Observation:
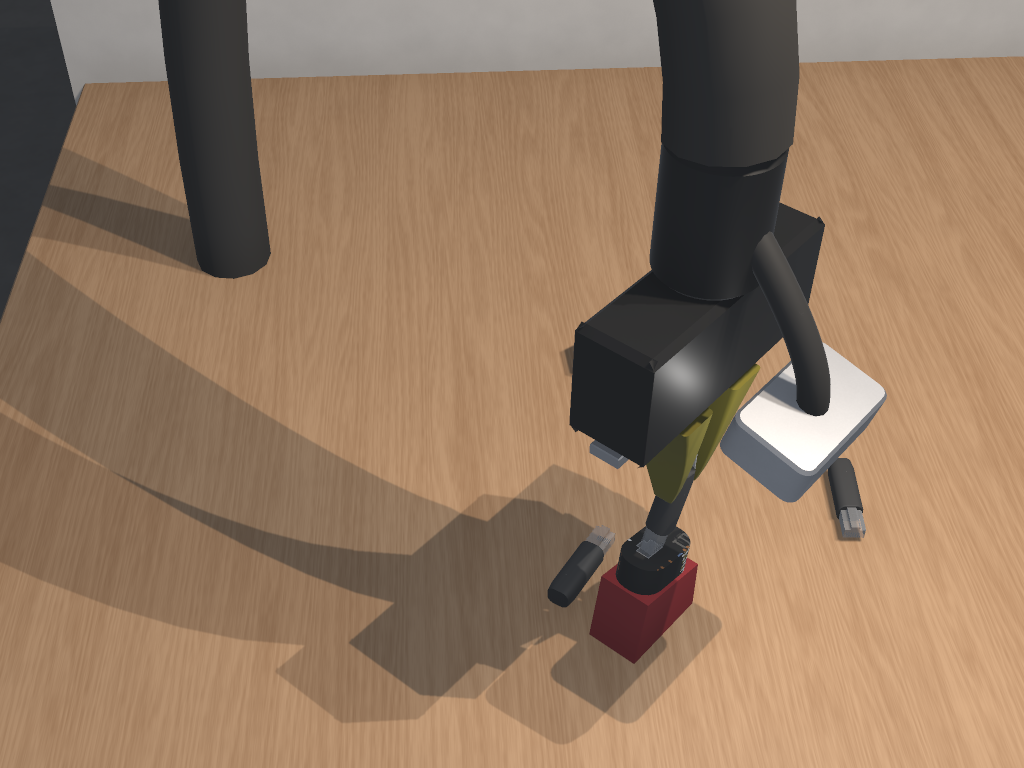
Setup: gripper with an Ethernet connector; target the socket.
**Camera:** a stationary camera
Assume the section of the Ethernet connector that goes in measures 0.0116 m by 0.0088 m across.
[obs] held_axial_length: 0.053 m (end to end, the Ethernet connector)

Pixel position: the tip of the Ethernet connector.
(652, 546)

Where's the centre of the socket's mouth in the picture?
(649, 548)

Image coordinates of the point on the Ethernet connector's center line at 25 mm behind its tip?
(665, 511)

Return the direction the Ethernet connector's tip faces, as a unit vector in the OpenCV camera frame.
[-0.20, 0.77, 0.60]

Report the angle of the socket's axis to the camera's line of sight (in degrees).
51°

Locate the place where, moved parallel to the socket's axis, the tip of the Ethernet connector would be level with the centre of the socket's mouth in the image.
(651, 549)

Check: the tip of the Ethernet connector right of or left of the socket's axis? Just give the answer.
Right

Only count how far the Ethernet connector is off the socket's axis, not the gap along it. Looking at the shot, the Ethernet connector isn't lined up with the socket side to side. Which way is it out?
Right

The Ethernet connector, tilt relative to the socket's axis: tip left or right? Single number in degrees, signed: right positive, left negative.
-6

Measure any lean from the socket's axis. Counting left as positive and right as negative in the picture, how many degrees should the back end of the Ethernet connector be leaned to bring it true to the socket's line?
6°

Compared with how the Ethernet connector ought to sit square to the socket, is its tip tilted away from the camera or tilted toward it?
Away from the camera

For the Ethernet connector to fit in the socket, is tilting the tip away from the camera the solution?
No
